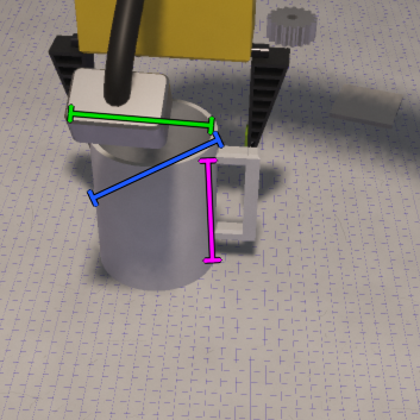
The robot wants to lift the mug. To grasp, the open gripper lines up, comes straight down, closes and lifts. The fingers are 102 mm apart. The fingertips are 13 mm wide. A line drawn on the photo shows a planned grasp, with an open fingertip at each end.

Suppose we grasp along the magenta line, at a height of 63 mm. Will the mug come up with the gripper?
No.
